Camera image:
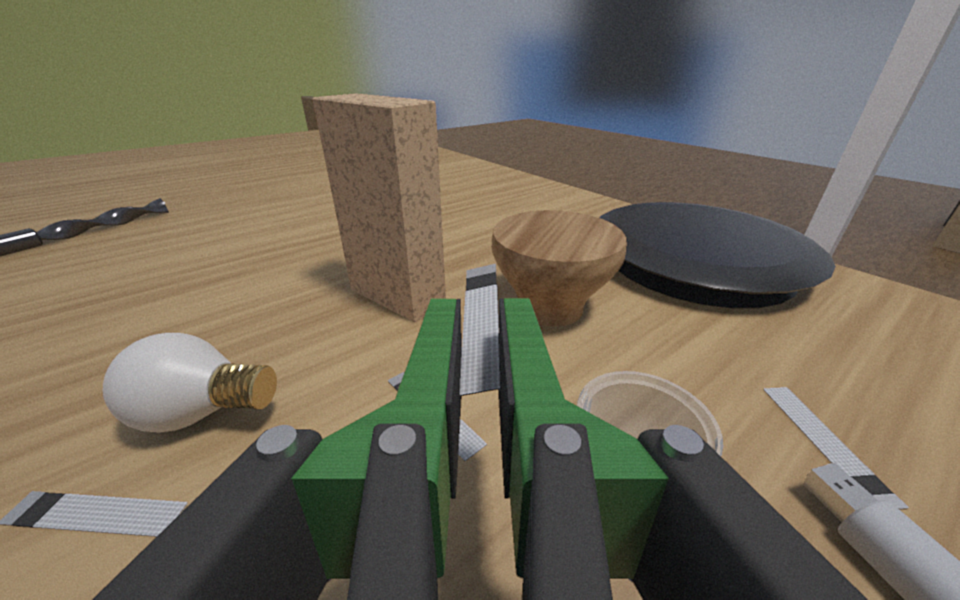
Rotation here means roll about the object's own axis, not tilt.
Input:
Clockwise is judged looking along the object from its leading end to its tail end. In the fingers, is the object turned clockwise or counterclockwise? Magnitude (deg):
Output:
Clockwise, 16°
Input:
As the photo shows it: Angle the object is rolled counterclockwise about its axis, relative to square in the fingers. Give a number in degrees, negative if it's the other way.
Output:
+16
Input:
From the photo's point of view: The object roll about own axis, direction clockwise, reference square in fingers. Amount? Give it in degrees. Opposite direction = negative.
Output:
-16
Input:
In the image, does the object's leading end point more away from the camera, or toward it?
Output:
Away
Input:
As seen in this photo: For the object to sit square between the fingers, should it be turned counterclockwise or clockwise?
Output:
Clockwise
